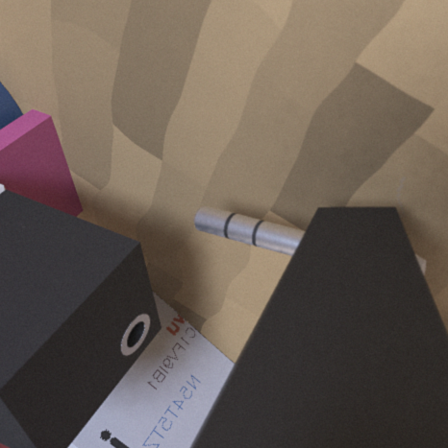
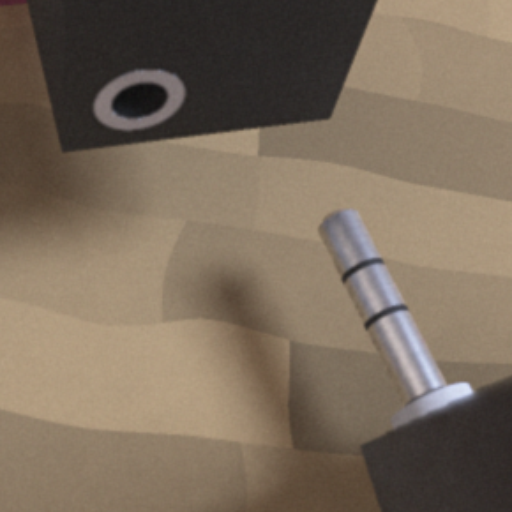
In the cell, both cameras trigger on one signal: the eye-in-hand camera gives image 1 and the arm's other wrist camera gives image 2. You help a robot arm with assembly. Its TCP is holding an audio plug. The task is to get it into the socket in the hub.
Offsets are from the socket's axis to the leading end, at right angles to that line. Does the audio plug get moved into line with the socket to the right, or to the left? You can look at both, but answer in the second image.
left
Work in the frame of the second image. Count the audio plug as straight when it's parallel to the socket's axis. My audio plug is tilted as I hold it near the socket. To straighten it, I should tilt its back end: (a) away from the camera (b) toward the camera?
b
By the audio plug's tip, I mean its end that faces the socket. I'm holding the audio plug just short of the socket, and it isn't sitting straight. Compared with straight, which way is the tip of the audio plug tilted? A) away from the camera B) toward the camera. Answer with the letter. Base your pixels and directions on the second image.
B
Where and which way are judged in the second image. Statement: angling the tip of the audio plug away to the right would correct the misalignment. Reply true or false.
true
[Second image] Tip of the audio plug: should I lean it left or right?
Right.
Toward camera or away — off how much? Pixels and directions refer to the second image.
29 mm away from the camera.
